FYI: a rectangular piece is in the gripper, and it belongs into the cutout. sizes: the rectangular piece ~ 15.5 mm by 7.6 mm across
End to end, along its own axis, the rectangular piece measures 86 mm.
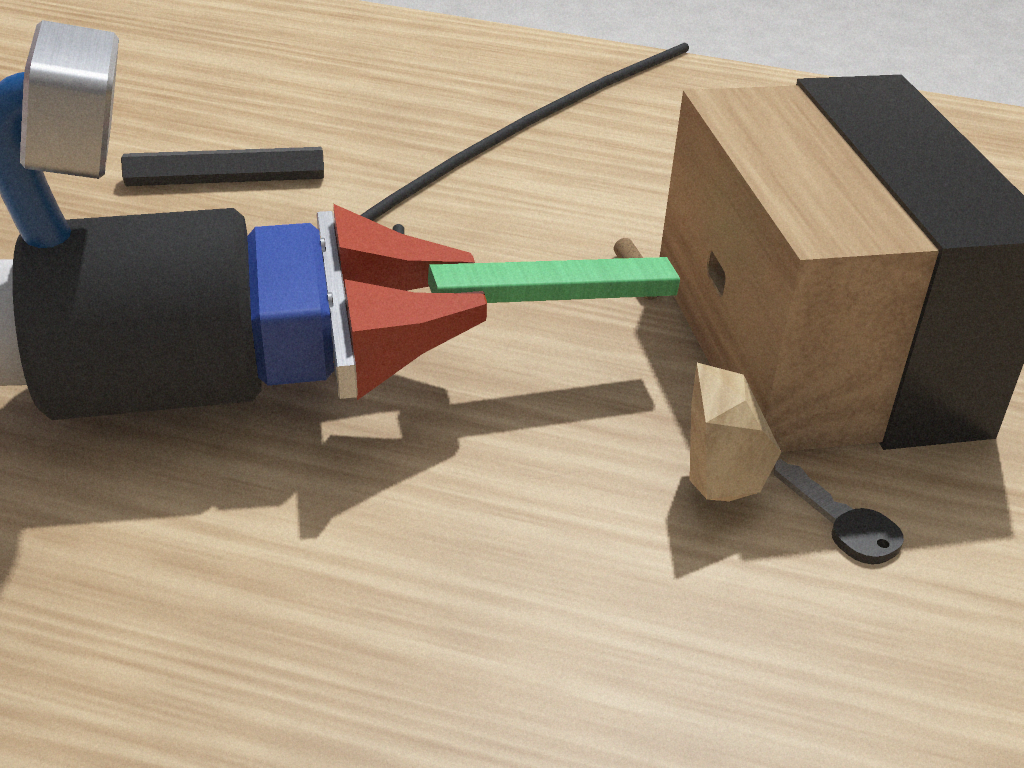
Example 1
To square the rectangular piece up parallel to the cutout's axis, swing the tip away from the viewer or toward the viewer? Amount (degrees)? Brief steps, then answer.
Tip at x=671, y=276
50 mm back along its center line: x=536, y=281
If it were straight, that would be at x=533, y=285
The difference has a component of 2.1 px toward the viewer
At about 0.61 px/mm, that's 2.1 / 0.61 = 3.4 mm
Its back end leans asin(3.4 / 50) = 4° that way, so its tip points away from the viewer
Answer: toward, 4 degrees
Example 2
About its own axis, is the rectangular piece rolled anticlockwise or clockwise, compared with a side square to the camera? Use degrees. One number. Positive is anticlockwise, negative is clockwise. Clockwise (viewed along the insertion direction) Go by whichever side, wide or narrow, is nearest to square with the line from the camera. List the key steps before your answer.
Across its tip, its midline runs from x=669, y=285 to x=673, y=267
Square to the camera, that would run from x=671, y=286 to x=670, y=265
So it's rolled about 33° clockwise
Answer: -33
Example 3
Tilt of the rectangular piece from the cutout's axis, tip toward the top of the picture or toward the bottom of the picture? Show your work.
Tip at x=671, y=276
50 mm back along its center line: x=536, y=281
If it were straight, that would be at x=533, y=285
The difference has a component of 4.4 px toward the top of the picture
At about 2.89 px/mm, that's 4.4 / 2.89 = 1.5 mm
Its back end leans asin(1.5 / 50) = 2° that way, so its tip points toward the bottom of the picture
Answer: down
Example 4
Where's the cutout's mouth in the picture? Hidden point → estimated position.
x=715, y=273
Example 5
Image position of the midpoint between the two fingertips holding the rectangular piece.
x=479, y=285
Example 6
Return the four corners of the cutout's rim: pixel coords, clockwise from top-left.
x=710, y=248, x=725, y=275, x=721, y=298, x=706, y=271
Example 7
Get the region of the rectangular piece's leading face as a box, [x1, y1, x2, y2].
[662, 255, 680, 296]
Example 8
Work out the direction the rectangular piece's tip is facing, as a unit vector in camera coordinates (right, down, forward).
[0.96, -0.06, 0.26]
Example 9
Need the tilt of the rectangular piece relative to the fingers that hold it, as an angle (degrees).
6 degrees
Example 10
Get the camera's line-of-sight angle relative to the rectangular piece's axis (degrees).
68 degrees
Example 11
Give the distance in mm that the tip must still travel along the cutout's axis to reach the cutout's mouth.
17.2 mm
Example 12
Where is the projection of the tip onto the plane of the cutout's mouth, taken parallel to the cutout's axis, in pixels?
x=717, y=272
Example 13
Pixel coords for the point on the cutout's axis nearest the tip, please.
x=669, y=276
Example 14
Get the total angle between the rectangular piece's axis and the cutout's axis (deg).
4 degrees
